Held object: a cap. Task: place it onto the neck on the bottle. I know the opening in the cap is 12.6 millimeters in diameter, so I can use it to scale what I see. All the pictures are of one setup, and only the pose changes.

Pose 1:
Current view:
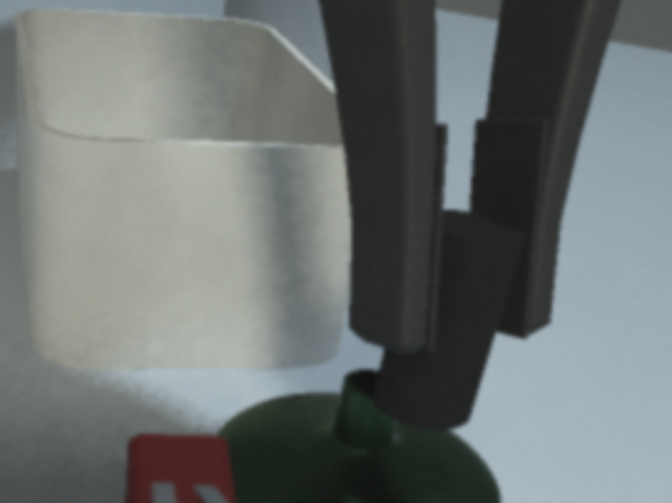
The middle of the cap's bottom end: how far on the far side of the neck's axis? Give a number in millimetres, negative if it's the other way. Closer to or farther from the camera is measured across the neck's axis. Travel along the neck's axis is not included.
-6.7

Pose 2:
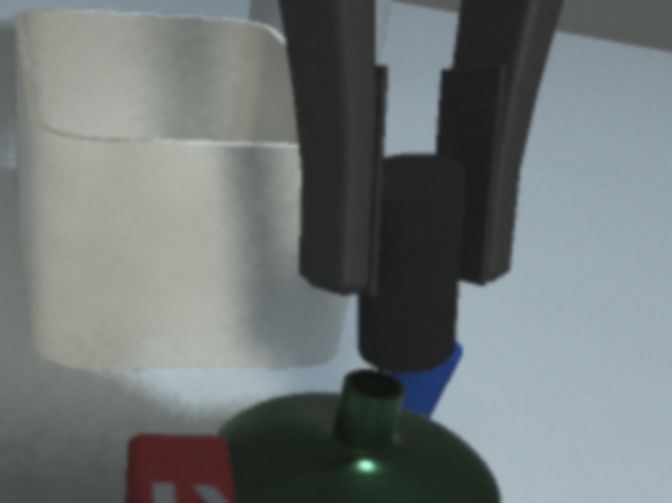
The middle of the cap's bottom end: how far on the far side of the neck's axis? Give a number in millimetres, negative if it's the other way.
2.9

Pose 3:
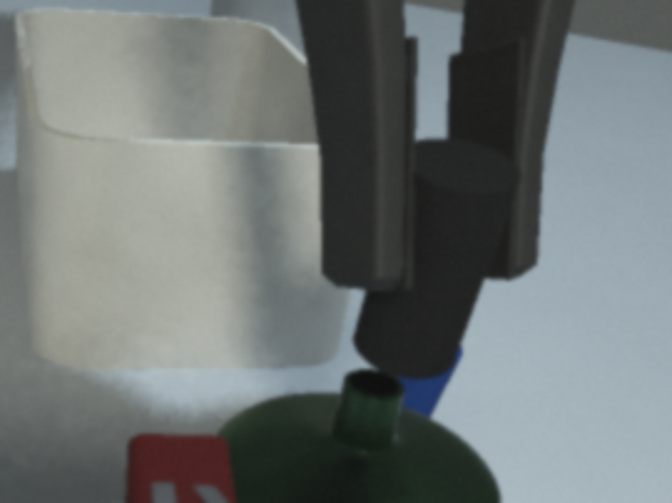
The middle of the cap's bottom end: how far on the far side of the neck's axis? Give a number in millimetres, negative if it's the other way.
-10.0

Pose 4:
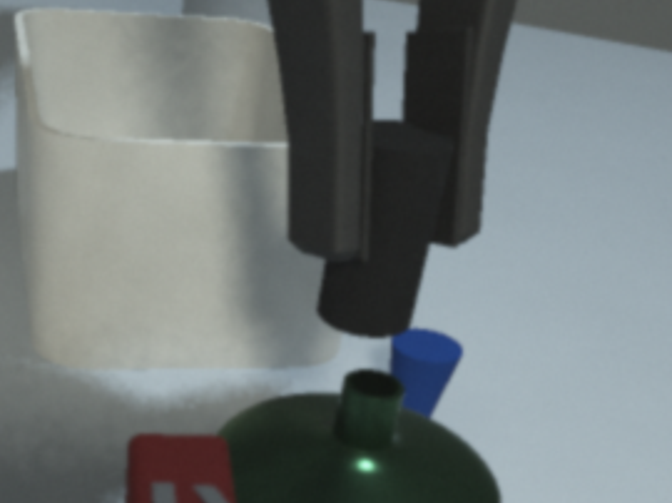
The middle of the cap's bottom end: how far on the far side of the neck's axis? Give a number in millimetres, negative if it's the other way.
5.0

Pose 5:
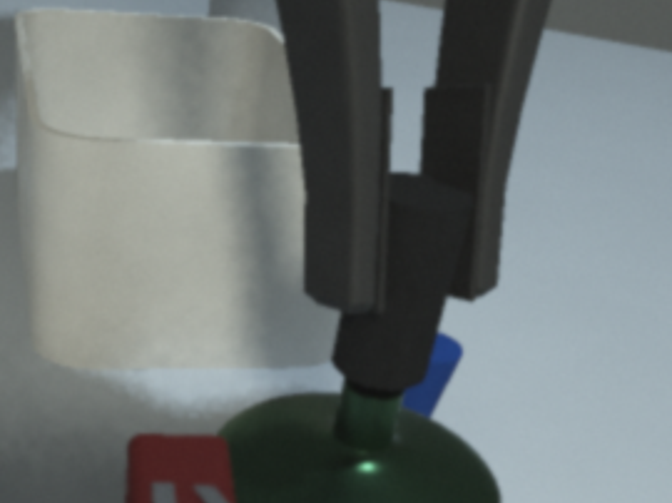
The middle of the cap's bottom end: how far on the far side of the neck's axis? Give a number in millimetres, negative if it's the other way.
0.0
